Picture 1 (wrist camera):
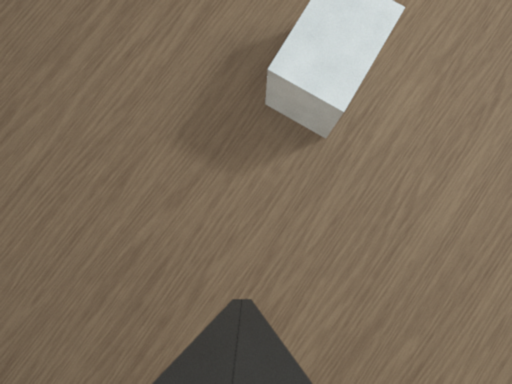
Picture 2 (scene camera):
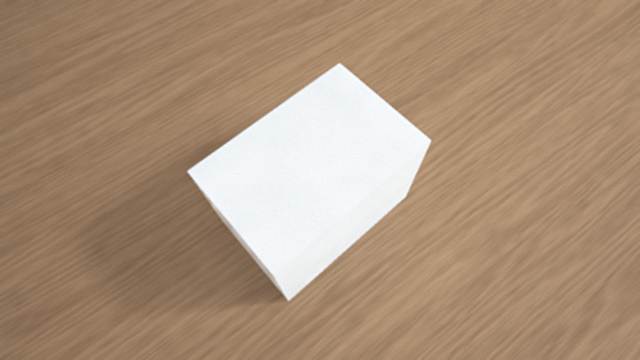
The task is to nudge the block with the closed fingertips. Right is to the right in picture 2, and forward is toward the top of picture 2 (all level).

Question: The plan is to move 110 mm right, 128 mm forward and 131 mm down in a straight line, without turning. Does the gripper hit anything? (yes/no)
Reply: yes
